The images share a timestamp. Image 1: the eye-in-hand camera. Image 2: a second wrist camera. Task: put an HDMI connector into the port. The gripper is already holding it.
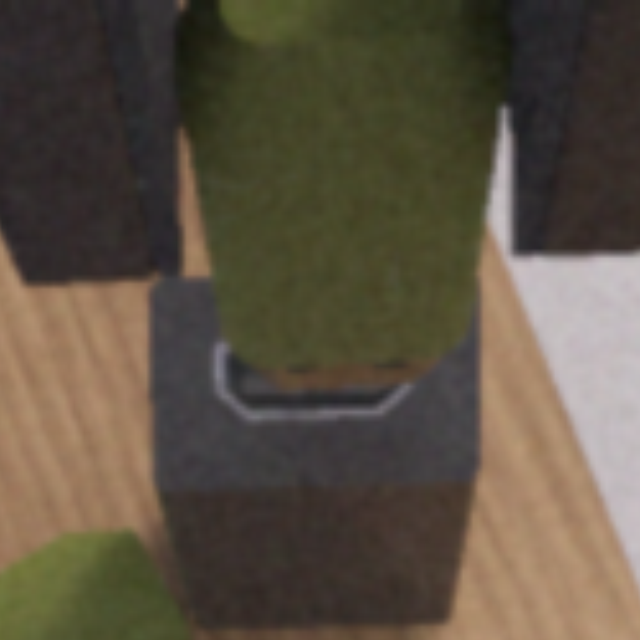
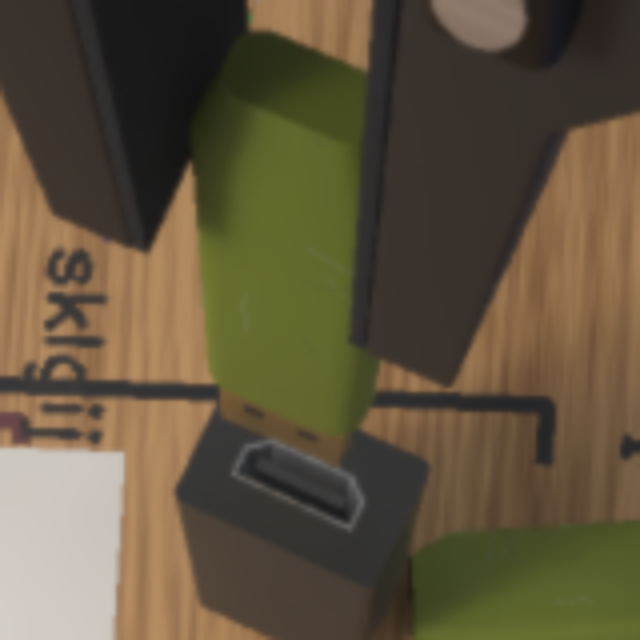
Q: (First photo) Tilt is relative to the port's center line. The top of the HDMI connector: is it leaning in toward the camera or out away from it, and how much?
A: In toward the camera, 3 degrees
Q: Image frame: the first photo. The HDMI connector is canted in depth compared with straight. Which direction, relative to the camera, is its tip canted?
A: Away from the camera
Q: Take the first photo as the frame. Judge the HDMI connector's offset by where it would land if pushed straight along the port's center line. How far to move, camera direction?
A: 1.8 mm away from the camera.
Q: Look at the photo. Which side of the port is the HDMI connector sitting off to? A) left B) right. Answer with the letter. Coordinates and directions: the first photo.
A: B
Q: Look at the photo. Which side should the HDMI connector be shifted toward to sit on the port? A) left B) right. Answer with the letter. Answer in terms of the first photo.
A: A
